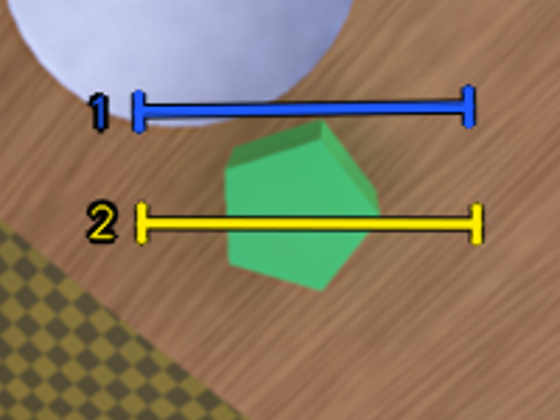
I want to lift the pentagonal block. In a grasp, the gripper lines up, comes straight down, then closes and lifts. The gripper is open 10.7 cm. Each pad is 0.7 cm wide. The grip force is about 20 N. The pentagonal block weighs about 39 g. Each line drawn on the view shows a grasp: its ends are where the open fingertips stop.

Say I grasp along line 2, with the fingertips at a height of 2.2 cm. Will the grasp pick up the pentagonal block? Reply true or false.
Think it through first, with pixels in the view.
Open fingertips: (141, 223) and (476, 224)
Way in: clear.
The fingers overlap it by 0.5 cm from their tips.
Width at the pads: 4.6 cm
Once gripped, the pads press on it about 20° from head-on.
Weight: about 39 g
Center of mass: (296, 203), 0.4 cm horizontally from the middle of where it's gripped
The pads can hold that.
Answer: true
